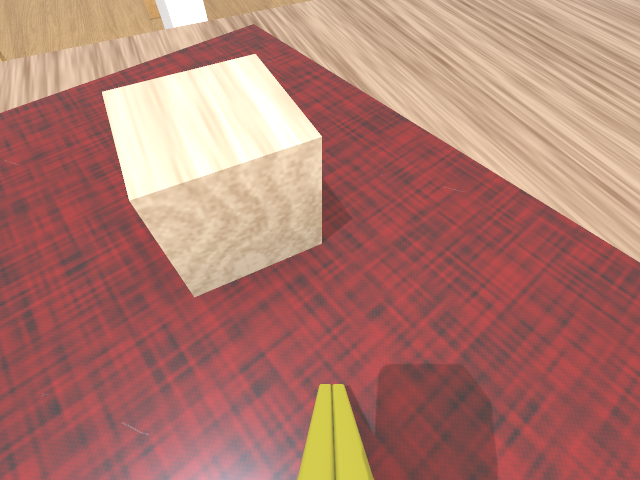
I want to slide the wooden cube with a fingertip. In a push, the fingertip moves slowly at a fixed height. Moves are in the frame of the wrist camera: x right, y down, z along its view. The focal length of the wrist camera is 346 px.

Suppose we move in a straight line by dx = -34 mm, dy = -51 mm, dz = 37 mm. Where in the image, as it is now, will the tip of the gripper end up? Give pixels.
[248, 235]

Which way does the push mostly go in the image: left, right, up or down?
up

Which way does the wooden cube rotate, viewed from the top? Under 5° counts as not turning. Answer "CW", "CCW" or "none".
none
